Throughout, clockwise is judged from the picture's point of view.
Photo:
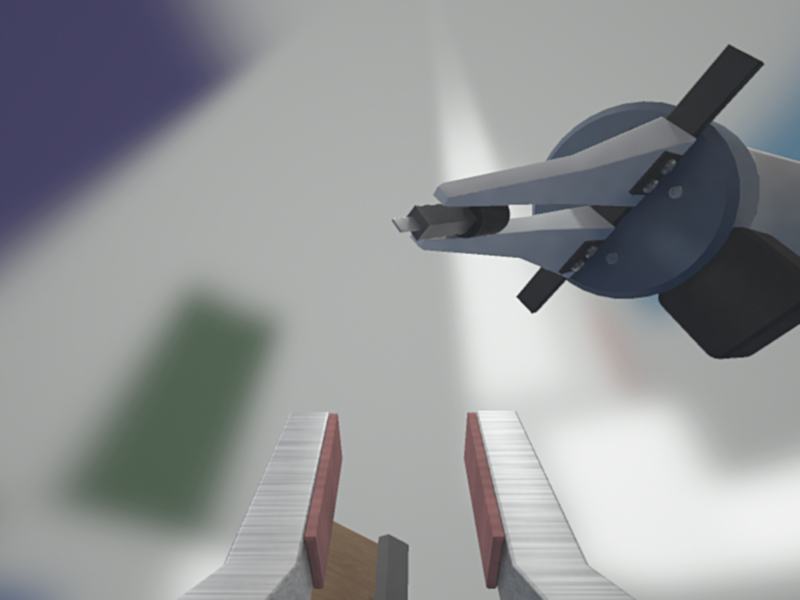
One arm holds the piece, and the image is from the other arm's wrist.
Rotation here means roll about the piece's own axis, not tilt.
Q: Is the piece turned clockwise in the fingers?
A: yes
